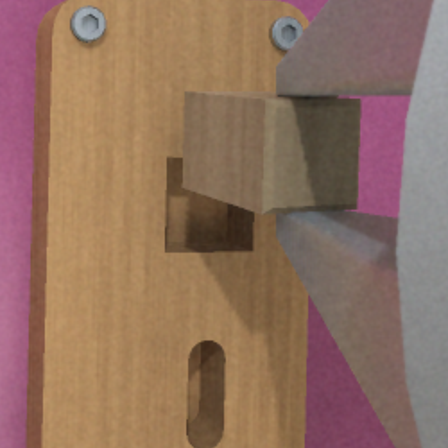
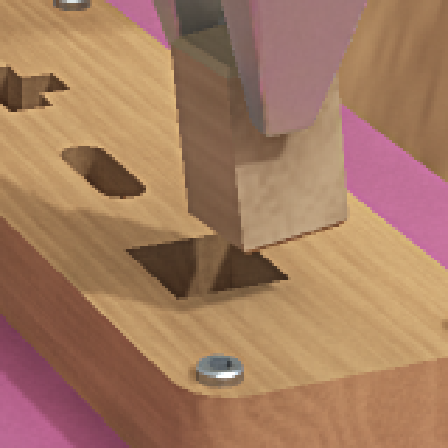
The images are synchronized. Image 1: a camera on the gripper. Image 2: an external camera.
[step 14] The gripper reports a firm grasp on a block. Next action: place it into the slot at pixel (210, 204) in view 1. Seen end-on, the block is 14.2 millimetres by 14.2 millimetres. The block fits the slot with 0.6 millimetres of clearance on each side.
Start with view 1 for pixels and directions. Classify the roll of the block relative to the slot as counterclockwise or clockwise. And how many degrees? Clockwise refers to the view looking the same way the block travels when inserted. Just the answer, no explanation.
2 deg counterclockwise
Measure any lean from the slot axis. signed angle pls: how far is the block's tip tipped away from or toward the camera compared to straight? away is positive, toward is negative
-7°
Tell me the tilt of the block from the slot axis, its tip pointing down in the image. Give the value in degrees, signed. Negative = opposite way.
-2
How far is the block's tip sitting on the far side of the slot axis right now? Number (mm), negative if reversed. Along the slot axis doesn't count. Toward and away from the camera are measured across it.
-4.4
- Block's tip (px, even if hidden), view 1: (222, 138)
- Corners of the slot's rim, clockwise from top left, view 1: (167, 157), (255, 158), (253, 251), (164, 252)
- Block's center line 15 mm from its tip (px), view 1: (279, 149)
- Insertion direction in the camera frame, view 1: [-0.22, 0.00, 0.98]
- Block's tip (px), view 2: (268, 222)
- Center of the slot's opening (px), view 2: (206, 264)
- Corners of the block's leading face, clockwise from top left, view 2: (199, 220), (288, 192), (338, 225), (247, 254)
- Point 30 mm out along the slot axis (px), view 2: (214, 30)
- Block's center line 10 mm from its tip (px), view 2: (261, 144)
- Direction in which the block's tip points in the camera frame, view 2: [0.09, 0.83, 0.55]
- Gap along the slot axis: 9.7 mm
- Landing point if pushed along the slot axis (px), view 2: (265, 297)
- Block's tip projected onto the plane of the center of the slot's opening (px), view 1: (198, 135)
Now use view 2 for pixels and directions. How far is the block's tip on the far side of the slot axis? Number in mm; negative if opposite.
-8.8
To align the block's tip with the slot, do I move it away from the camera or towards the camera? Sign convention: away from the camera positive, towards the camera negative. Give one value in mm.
8.8
